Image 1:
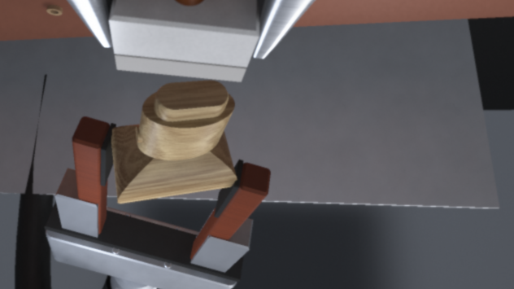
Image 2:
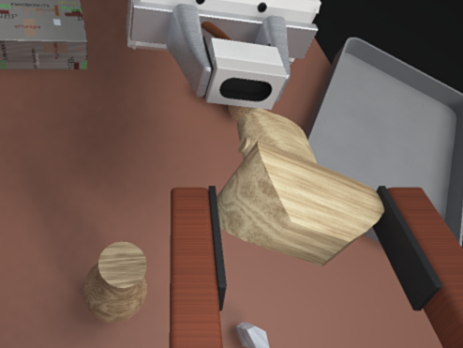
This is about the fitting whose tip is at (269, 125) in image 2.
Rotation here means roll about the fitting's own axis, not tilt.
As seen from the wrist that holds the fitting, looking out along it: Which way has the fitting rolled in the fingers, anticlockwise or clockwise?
Clockwise
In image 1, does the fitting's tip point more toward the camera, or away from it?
Toward
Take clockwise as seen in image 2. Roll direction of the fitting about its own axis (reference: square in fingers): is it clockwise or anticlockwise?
Clockwise
